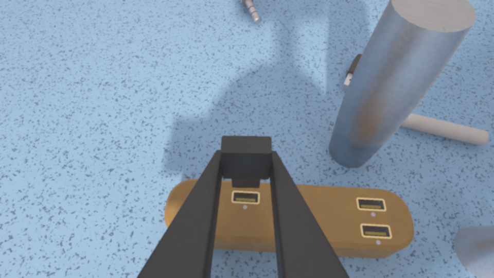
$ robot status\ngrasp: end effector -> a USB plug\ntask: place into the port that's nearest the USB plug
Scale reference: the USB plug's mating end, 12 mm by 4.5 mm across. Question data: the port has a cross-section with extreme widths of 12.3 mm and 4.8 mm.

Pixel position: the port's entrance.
[245, 197]
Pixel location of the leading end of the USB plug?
[245, 183]
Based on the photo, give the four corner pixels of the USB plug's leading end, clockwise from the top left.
[232, 178], [259, 178], [259, 188], [232, 187]
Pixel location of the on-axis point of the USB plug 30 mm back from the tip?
[246, 149]
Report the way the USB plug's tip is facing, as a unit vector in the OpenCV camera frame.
[-0.01, 0.53, 0.85]
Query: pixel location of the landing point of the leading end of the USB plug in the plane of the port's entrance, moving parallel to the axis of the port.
[245, 199]
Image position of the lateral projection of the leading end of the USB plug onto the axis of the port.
[246, 181]
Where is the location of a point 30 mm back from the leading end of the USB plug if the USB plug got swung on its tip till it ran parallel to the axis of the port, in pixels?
[246, 148]
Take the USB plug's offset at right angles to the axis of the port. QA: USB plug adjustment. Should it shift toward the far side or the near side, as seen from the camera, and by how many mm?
Far side, 0.9 mm
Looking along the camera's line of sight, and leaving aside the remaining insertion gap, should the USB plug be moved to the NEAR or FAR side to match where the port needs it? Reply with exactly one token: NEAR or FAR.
FAR
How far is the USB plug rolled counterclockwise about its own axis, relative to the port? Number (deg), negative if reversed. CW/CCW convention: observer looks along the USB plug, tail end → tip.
2.4
